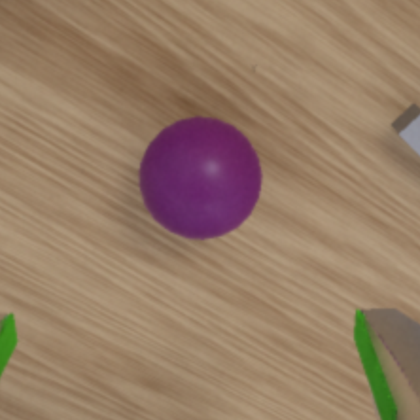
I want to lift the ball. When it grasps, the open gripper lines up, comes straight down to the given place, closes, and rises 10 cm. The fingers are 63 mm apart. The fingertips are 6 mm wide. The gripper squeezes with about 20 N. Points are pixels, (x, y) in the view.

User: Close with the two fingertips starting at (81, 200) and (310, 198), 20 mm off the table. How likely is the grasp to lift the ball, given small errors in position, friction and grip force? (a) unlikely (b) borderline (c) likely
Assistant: c
